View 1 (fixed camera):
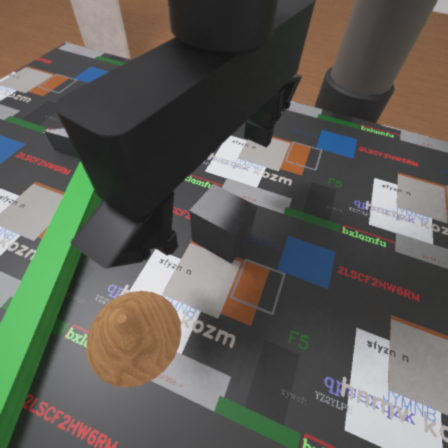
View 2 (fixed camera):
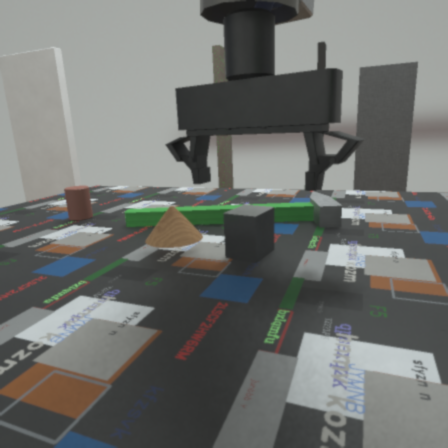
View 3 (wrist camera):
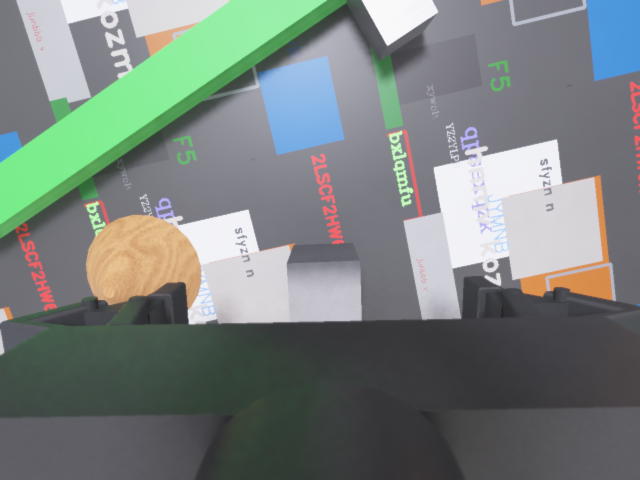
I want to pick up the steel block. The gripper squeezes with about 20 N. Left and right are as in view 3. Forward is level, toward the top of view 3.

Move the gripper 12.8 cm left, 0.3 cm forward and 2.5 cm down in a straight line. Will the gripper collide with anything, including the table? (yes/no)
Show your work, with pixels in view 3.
Path of the gripper's tip: (324, 305) to (37, 280)
Height above the table: 6.3 cm to 3.8 cm
Nothing is in the way.
Answer: no
